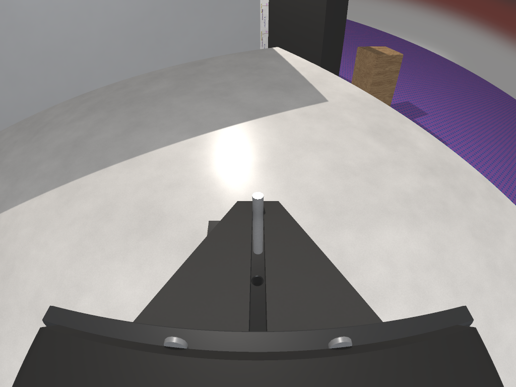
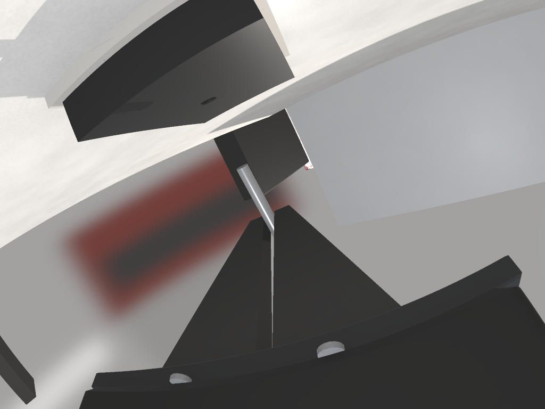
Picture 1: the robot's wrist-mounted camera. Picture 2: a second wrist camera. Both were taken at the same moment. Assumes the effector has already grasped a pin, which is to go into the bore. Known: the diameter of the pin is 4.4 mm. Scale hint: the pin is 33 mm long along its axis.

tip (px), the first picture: (258, 250)
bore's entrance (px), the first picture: (257, 280)
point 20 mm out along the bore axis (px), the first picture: (257, 262)
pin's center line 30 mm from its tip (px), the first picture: (257, 202)
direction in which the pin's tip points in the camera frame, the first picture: [0.00, 0.78, 0.62]
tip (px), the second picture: (241, 166)
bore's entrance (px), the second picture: (208, 101)
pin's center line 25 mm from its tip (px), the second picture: (272, 223)
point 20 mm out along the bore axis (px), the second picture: (232, 152)
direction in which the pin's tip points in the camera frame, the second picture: [-0.44, -0.83, -0.34]
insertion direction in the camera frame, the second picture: [-0.43, -0.88, -0.22]
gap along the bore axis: 26.2 mm
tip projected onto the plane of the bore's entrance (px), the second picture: (210, 102)
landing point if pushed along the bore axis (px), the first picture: (258, 275)

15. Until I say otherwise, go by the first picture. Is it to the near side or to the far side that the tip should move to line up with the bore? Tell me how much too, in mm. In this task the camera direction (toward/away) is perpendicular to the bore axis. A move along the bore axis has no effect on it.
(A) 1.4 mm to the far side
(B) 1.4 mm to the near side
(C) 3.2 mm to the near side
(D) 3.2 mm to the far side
C

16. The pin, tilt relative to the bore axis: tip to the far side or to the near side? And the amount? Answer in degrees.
near side, 7°
